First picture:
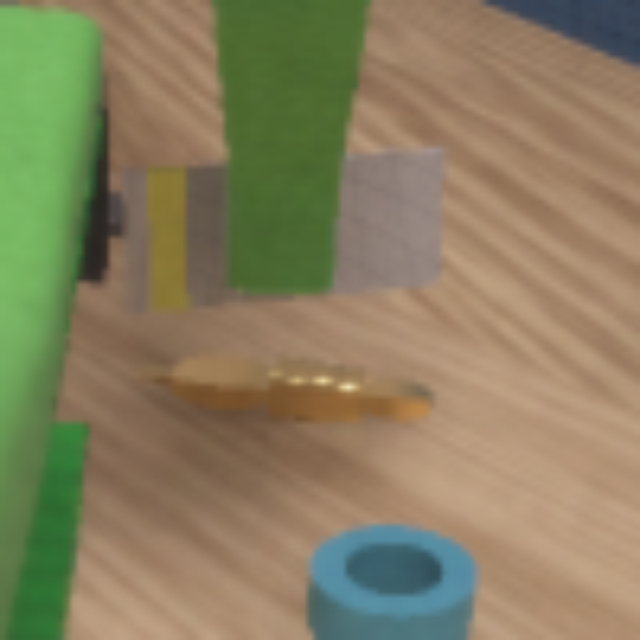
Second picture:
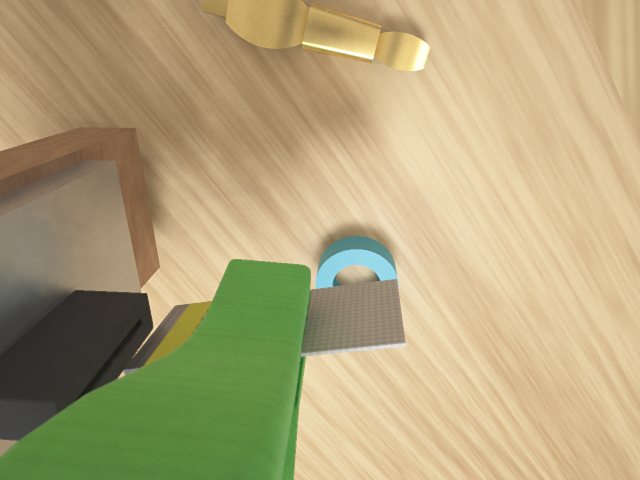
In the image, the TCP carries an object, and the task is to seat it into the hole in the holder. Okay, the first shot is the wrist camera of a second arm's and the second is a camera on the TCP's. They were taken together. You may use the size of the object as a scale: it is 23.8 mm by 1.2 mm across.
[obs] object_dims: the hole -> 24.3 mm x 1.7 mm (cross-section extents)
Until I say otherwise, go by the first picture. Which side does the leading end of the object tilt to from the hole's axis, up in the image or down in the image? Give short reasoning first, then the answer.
Leading end at (123, 242)
50 mm back along its center line: (422, 218)
If it were straight, that would be at (436, 244)
The difference has a component of 25.1 px up in the image
At about 6.14 px/mm, that's 25.1 / 6.14 = 4.1 mm
Its rear end leans asin(4.1 / 50) = 5° that way, so its leading end points down in the image
=> down
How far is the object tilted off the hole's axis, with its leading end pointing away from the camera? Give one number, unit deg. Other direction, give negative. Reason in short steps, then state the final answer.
If it were straight, the object would be seen about 87° from end-on
It's seen about 98° from end-on
Its rear end leans 98 - 87 = 11° away from the camera, so its leading end points toward the camera
=> -11
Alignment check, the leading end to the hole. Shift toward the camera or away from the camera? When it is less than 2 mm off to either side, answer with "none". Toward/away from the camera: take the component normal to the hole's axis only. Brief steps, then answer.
The first picture: leading end at (123, 242), hole at (105, 178)
The second picture: leading end at (152, 336), hole at (114, 357)
Let g be the gap along the axis, d the offset away from the first picture's camera, and s the offset downward in the first picture
s ≈ 10.2 mm
In the first picture it looks 3.0 mm out along the axis: 1.0 g + 0.06 d = 3.0
In the second picture it looks -4.8 mm across the axis (down is positive): -0.93 d - 0.37 s = -4.8
Solving: g = 2.9 mm, d = 1.1 mm
=> none
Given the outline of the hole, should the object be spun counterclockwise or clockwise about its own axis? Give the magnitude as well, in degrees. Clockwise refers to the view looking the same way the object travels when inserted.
counterclockwise, 3°
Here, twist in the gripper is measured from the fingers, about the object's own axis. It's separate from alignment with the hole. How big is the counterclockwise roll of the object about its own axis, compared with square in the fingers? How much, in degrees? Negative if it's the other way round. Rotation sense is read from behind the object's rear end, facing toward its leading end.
-12
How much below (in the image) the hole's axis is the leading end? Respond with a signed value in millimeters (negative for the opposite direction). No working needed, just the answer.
10.2
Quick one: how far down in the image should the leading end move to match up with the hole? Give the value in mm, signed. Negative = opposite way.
-10.2
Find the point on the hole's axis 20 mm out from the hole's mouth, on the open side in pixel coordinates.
(232, 179)
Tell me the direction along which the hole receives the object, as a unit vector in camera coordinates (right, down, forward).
[-1.00, -0.01, 0.04]
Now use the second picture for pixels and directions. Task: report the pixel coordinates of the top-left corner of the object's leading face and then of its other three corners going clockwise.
(174, 305), (176, 309), (125, 374), (122, 369)
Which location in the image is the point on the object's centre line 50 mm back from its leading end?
(383, 310)
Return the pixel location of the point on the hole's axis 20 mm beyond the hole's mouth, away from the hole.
(215, 362)
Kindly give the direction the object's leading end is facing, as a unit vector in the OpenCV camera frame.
[-0.98, 0.14, 0.17]
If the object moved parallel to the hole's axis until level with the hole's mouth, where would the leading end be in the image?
(139, 335)
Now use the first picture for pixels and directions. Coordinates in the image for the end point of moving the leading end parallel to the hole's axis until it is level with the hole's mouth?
(105, 242)
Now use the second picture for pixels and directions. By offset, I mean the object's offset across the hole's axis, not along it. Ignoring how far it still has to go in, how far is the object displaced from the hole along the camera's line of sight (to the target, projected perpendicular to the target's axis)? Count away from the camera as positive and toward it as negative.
+9.1 mm
